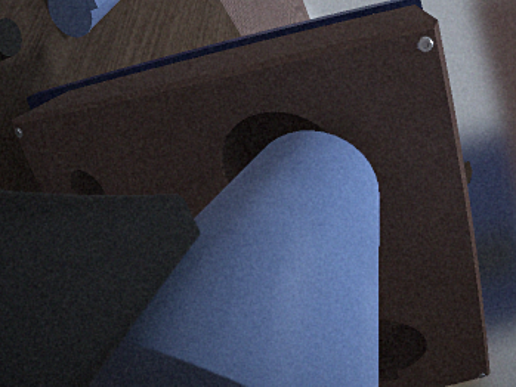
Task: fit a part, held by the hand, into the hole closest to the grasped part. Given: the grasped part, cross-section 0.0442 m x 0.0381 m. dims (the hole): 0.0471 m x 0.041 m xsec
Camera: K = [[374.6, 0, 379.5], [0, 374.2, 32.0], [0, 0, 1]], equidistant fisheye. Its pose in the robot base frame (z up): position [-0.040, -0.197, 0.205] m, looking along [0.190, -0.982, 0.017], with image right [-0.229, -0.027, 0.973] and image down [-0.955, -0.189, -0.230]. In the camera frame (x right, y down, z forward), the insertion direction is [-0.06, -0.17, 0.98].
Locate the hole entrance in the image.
(281, 170)

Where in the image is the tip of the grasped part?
(313, 192)

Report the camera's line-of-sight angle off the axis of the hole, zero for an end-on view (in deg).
33°

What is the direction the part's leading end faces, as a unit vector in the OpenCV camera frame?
[0.00, 0.00, 1.00]

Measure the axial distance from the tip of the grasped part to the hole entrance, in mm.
10.7 mm

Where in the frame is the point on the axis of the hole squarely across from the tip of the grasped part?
(275, 189)

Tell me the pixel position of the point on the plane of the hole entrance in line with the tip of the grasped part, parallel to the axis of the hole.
(316, 173)

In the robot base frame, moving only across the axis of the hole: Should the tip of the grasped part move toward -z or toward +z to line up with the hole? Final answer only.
-z

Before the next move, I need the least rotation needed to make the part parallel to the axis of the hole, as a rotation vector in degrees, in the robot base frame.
[1, 0, 10]

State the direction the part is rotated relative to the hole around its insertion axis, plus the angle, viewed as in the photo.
counterclockwise, 6°

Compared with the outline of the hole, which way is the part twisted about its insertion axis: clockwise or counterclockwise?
It's twisted counterclockwise.

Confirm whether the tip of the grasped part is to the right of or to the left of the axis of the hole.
Right

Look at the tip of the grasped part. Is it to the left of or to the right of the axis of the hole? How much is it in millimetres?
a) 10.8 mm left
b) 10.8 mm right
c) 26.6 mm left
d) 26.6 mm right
b

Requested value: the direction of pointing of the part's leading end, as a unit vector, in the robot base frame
[0.19, -0.98, 0.02]

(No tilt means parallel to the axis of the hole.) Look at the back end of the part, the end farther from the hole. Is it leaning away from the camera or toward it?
Toward it
